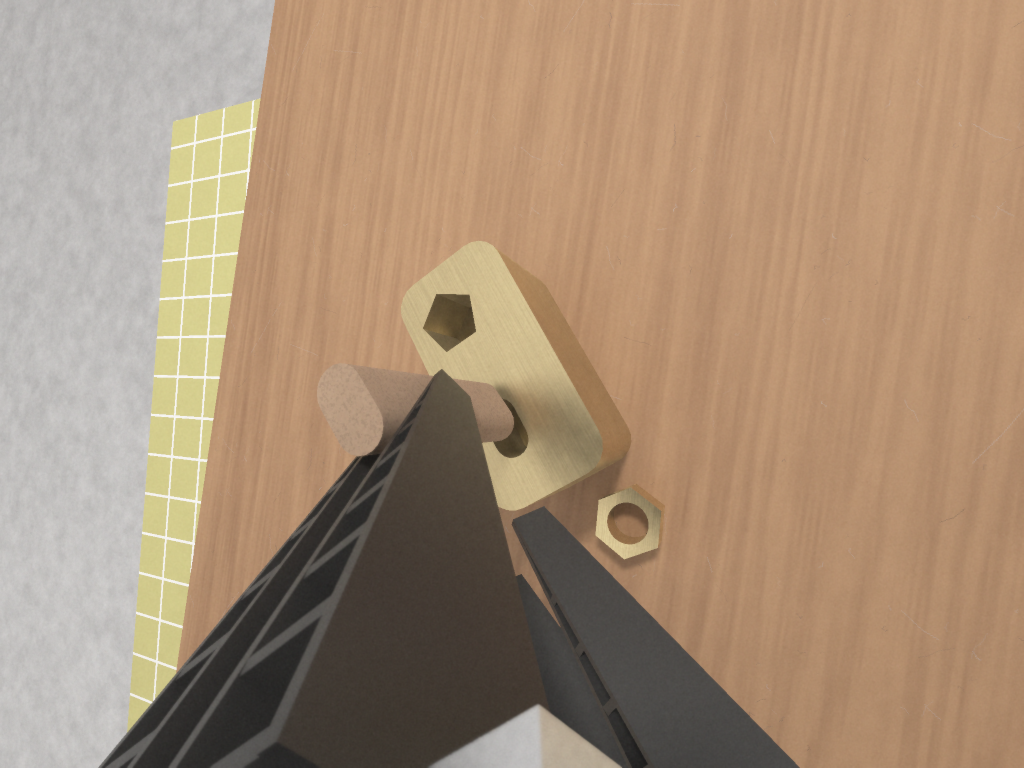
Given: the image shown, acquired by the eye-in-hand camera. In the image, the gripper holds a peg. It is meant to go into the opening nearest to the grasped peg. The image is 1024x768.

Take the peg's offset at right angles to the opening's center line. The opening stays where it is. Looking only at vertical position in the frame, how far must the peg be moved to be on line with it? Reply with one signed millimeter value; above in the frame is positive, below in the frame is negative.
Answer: -6 mm

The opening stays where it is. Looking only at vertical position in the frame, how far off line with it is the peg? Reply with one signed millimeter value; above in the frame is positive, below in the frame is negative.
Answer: +6 mm

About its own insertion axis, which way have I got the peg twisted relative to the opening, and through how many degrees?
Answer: Counterclockwise, through 7 degrees.

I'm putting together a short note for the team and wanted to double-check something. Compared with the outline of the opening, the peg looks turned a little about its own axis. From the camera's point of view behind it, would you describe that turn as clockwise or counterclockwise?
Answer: Counterclockwise

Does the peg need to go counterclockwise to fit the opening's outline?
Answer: No

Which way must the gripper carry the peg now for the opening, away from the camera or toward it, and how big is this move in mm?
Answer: Toward the camera, 3 mm.

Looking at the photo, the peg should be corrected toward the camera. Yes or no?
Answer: Yes
